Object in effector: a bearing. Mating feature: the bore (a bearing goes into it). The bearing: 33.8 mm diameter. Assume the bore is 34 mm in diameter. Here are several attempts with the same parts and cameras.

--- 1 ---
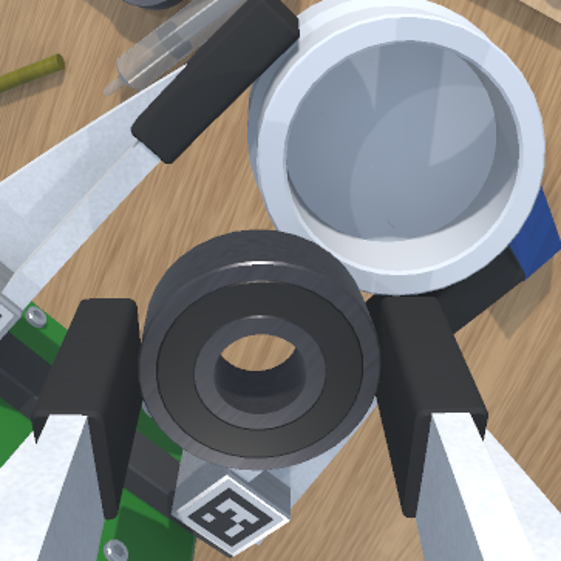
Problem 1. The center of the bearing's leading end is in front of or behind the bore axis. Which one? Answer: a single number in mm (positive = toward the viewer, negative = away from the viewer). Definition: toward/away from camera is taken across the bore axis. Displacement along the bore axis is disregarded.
-20.4
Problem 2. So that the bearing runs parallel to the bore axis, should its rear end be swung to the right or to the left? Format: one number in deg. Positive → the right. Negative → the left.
-3
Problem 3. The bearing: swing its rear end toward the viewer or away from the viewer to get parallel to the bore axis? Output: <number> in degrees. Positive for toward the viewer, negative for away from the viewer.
0
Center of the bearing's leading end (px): (256, 334)
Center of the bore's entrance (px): (406, 163)
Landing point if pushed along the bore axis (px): (256, 327)
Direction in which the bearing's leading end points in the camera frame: [-0.03, -0.45, 0.89]

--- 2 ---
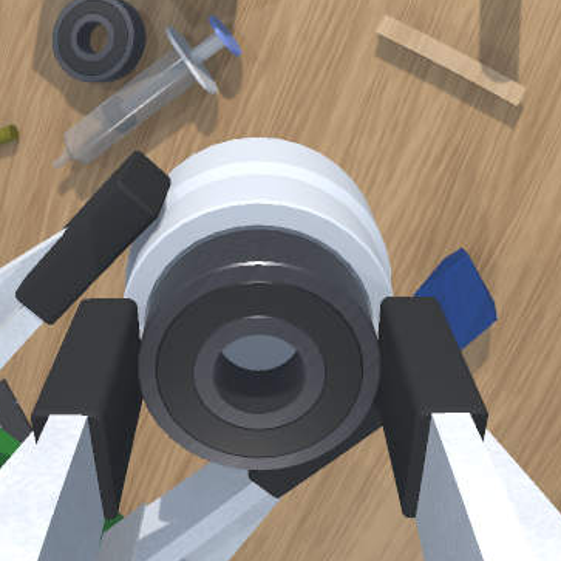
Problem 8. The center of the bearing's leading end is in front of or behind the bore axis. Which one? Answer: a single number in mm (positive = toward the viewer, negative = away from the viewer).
0.0
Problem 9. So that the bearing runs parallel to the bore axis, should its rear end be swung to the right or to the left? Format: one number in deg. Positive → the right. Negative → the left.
0
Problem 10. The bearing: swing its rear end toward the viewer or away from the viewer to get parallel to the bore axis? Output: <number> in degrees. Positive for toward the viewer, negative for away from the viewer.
0
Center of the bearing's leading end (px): (258, 334)
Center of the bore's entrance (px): (258, 333)
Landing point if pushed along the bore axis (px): (258, 333)
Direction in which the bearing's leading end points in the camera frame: [0.01, -0.45, 0.89]

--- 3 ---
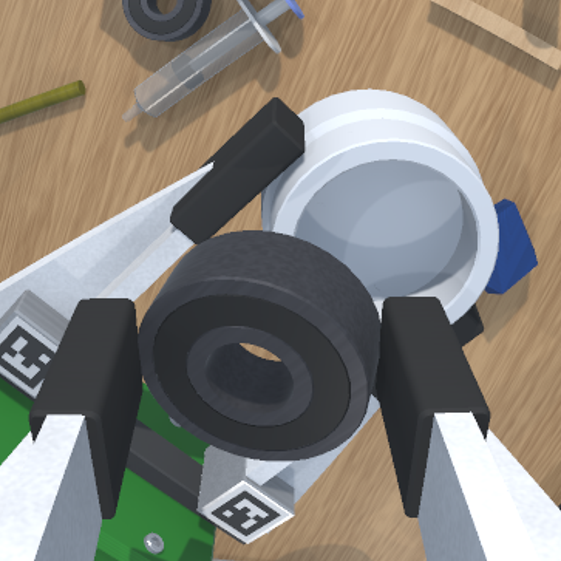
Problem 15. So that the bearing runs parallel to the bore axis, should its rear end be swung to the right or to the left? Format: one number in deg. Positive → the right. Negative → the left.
17
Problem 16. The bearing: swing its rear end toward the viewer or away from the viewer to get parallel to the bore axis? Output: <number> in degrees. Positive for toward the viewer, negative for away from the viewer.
4
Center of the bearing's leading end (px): (270, 327)
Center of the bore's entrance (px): (387, 251)
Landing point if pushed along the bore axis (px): (268, 255)
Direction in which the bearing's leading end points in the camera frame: [0.28, -0.59, 0.76]

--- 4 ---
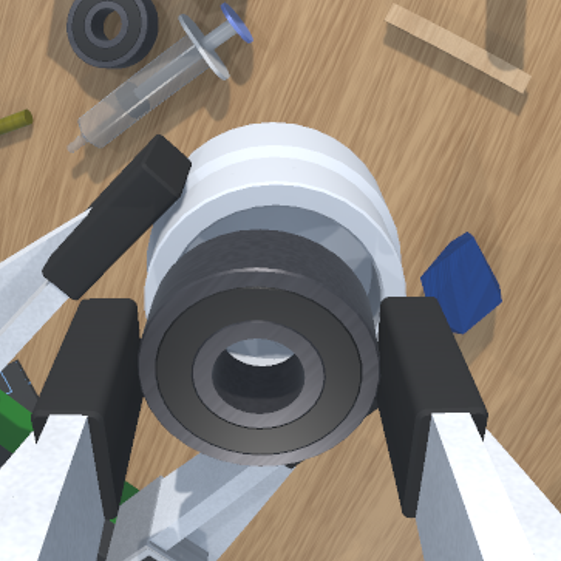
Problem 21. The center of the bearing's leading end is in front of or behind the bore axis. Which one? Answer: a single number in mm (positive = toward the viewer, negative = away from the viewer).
0.1
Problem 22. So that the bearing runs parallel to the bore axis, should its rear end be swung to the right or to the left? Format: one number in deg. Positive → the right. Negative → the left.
2
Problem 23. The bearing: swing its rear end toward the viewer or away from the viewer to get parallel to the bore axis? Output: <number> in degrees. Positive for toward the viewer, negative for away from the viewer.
3
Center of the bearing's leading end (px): (261, 331)
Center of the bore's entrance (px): (275, 308)
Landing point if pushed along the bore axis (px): (261, 307)
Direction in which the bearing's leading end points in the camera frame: [0.05, -0.51, 0.86]

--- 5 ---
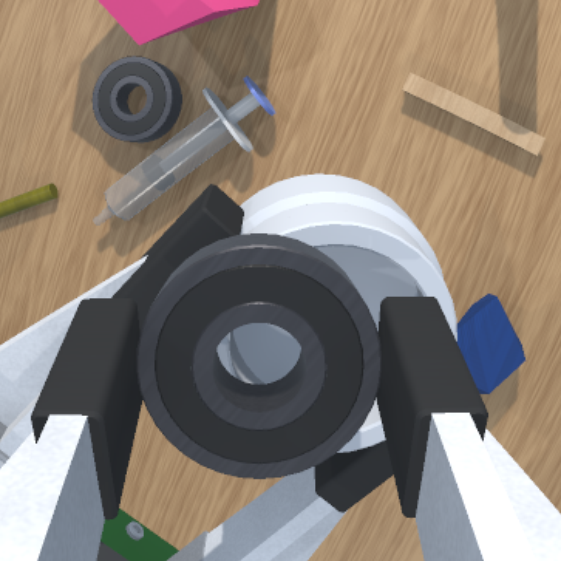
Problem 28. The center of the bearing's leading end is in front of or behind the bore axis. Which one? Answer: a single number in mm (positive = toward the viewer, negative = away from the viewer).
5.8
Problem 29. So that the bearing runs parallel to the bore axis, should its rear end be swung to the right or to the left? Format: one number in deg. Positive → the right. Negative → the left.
-1
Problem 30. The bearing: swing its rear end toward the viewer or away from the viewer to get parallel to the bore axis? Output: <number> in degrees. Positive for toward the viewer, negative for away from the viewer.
-8
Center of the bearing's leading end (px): (259, 344)
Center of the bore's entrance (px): (332, 346)
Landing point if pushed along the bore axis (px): (258, 322)
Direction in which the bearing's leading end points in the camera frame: [0.01, -0.23, 0.97]

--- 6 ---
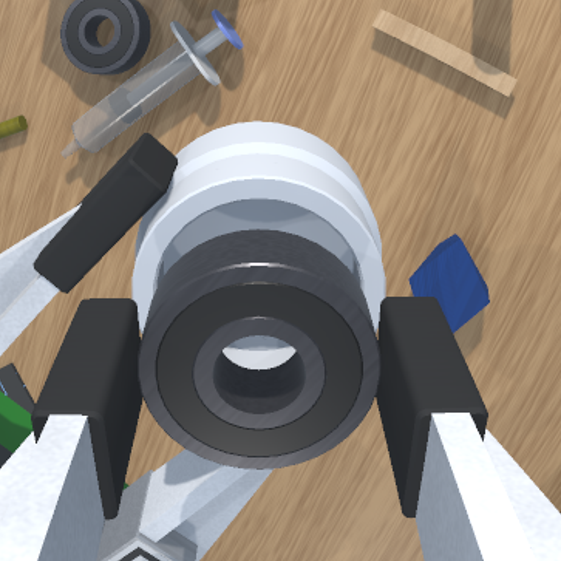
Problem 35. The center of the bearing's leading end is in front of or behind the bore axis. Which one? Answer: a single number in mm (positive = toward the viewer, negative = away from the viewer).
0.0
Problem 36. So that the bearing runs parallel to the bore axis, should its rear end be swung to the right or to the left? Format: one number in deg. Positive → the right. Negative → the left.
0
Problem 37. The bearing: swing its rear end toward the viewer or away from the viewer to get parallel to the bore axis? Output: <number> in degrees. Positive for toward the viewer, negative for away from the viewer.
0
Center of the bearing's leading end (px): (259, 333)
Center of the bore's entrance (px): (258, 299)
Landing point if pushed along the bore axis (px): (258, 299)
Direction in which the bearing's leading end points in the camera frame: [0.01, -0.46, 0.89]
